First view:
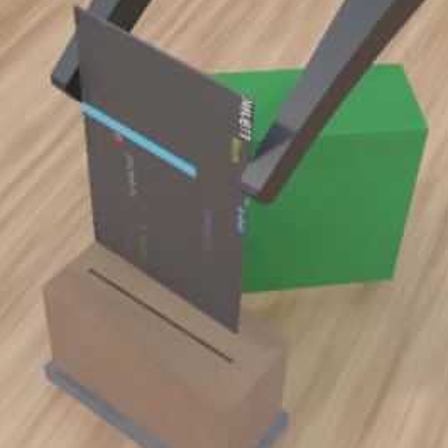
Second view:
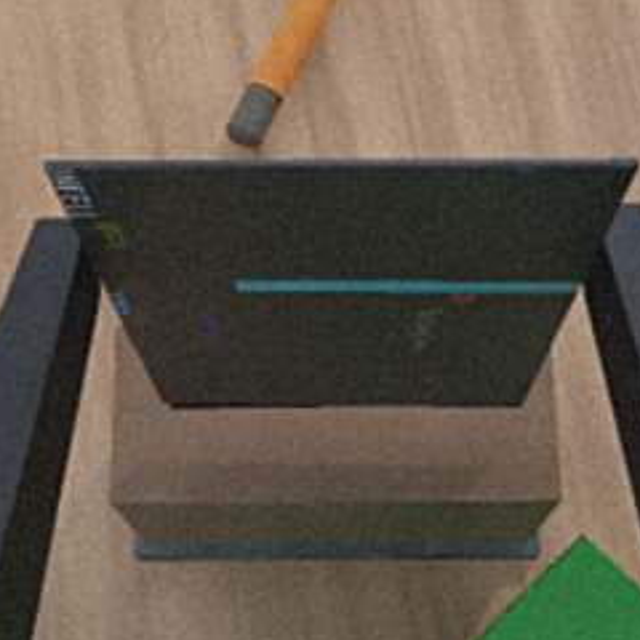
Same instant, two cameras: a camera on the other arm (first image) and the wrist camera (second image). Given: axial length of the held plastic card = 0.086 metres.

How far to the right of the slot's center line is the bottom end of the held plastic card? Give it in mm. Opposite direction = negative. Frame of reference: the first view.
2
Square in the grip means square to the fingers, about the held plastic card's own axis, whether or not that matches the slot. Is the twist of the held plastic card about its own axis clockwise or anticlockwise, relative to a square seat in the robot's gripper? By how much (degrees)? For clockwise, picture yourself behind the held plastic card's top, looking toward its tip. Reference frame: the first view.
2° clockwise
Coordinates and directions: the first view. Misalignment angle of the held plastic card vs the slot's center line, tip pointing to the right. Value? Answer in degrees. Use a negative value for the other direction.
0
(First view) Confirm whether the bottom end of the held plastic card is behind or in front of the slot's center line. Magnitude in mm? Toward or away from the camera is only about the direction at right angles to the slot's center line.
2 mm behind
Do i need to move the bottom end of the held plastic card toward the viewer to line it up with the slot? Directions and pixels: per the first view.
yes
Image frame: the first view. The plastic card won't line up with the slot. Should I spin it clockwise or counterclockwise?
Spin it 2° counterclockwise.
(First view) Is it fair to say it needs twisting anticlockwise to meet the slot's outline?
Yes
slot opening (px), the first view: [158, 314]
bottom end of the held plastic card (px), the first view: [163, 285]
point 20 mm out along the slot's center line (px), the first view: [157, 271]
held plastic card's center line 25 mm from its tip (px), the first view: [162, 227]
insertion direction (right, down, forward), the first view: [-0.06, 0.74, 0.67]
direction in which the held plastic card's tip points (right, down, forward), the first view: [-0.06, 0.74, 0.67]
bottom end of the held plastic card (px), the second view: [339, 403]
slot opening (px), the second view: [337, 403]
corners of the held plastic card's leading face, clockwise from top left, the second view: [171, 398], [511, 402], [511, 408], [171, 403]
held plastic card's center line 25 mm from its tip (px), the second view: [338, 355]
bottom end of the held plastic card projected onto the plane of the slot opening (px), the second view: [339, 420]
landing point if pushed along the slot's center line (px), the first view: [164, 307]
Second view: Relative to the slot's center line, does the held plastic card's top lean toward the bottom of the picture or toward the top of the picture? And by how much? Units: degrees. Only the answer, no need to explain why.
0°
